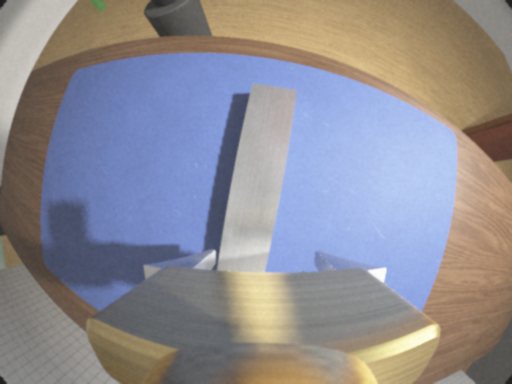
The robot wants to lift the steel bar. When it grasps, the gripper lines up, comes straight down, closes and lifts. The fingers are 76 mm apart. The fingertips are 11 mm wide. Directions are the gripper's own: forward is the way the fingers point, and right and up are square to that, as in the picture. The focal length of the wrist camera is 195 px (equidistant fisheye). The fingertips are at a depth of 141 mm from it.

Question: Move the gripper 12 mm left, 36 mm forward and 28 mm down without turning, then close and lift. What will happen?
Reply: It swings in the fingers, since they grip too far from its center of mass.
